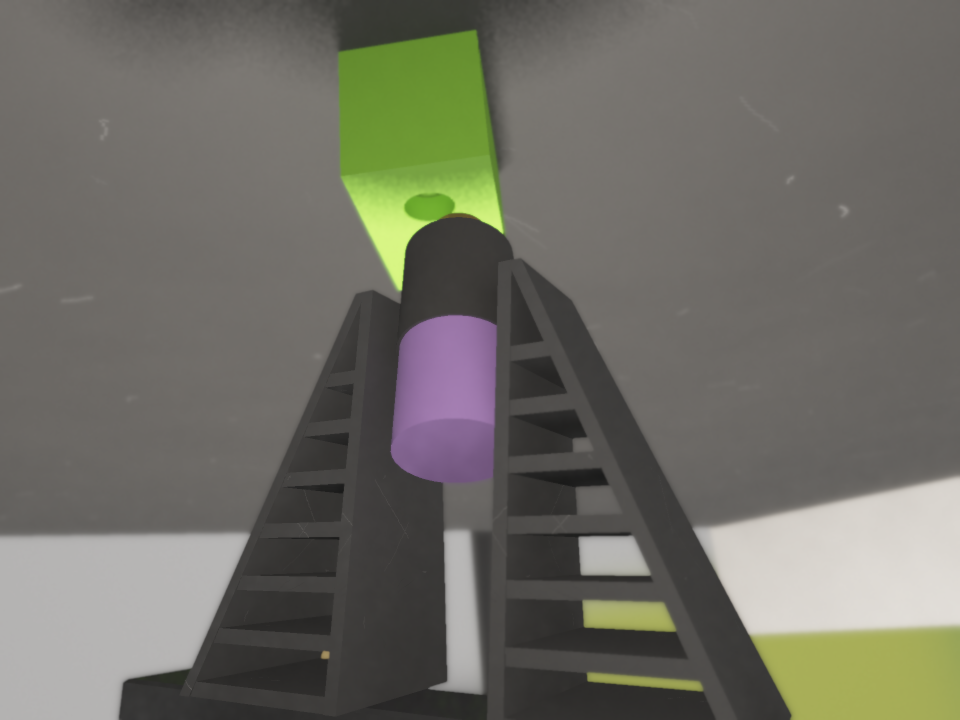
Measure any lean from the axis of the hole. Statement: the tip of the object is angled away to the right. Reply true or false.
true
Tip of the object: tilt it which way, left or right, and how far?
5° to the left
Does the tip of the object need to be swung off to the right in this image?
No.
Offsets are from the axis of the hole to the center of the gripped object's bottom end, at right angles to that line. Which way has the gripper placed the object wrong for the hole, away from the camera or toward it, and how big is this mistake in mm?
Toward the camera, 18 mm.
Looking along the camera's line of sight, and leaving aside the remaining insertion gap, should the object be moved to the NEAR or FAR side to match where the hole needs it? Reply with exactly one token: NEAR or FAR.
FAR
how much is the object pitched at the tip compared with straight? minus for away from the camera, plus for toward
-17°
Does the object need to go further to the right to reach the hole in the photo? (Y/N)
N
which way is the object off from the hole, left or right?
right
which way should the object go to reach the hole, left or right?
left
